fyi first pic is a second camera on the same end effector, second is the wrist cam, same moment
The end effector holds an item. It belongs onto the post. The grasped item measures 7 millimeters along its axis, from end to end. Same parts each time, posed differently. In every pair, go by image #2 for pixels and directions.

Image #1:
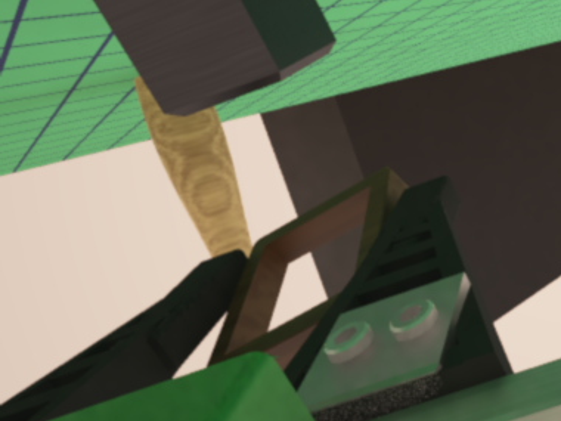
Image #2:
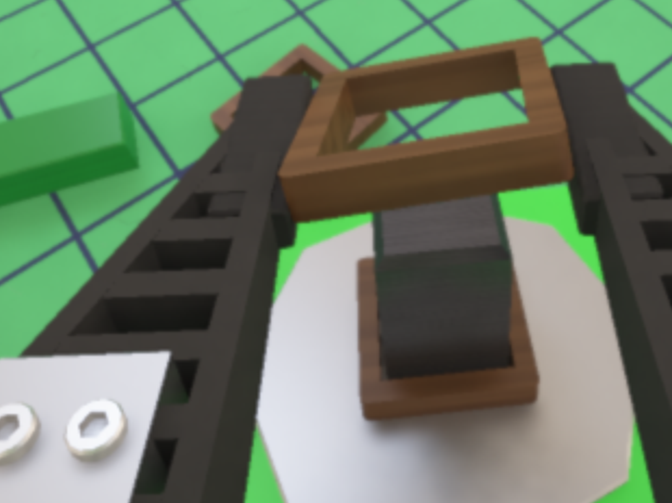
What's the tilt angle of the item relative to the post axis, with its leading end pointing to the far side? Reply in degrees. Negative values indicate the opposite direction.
-16
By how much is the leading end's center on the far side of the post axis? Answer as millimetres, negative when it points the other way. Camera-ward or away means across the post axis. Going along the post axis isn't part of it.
-18.4
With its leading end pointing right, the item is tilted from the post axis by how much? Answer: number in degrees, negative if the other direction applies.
9
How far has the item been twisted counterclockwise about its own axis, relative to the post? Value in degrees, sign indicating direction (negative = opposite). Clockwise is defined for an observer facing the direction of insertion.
-6
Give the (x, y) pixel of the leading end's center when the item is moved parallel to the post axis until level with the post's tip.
(440, 285)
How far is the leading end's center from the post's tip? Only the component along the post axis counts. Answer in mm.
33.4 mm

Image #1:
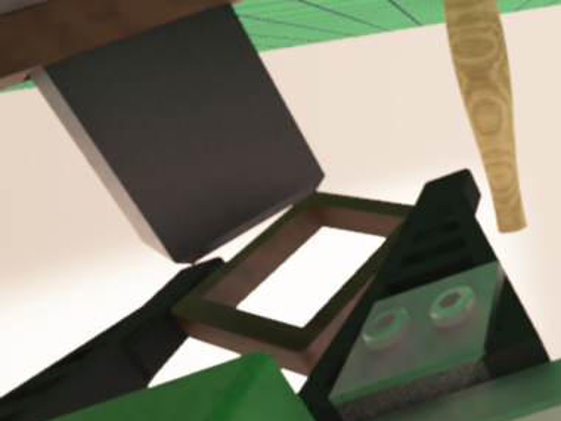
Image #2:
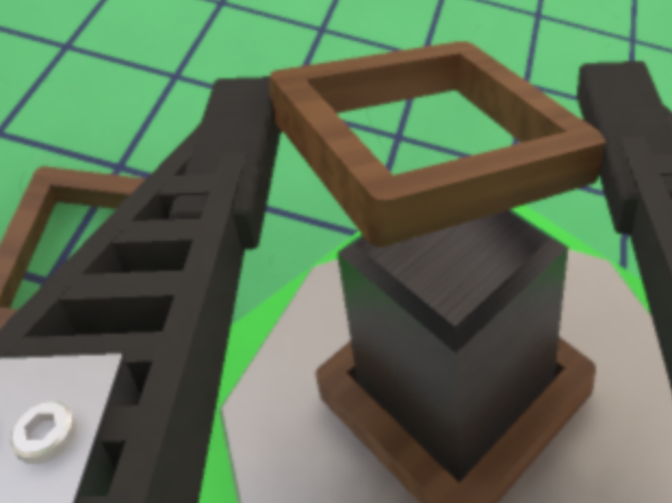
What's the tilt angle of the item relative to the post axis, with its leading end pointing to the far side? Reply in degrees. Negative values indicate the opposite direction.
-11
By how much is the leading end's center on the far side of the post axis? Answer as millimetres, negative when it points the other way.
6.4
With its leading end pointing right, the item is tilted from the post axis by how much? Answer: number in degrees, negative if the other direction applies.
-7
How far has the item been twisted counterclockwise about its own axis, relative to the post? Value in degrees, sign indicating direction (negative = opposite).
-15
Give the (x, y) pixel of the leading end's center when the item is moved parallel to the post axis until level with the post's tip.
(430, 210)
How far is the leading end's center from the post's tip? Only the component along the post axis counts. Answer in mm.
13.6 mm

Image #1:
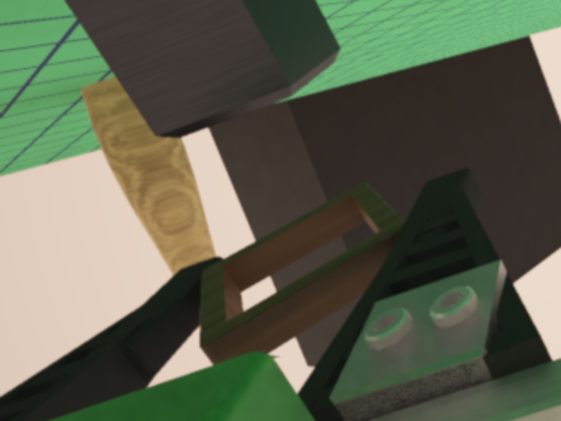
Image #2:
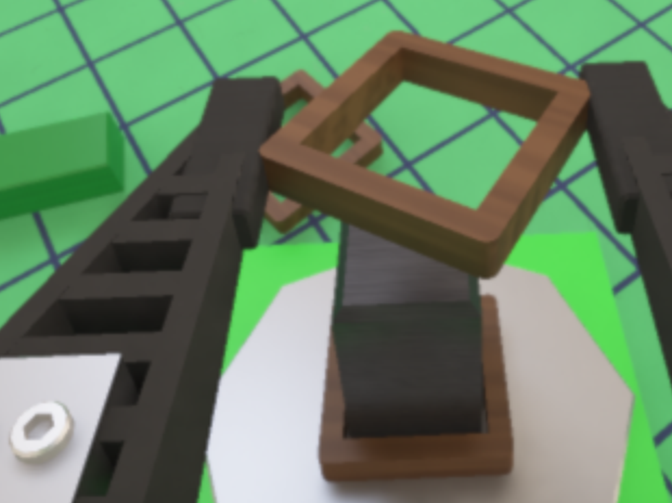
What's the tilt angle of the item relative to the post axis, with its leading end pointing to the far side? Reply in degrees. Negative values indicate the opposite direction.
0
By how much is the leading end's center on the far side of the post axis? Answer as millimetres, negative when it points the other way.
-6.5
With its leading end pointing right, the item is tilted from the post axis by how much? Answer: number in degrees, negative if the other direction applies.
0
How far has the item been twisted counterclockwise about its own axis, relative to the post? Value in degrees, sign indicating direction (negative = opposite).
-31
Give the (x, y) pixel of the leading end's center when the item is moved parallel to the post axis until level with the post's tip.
(440, 281)
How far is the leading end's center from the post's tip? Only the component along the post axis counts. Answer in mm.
28.7 mm
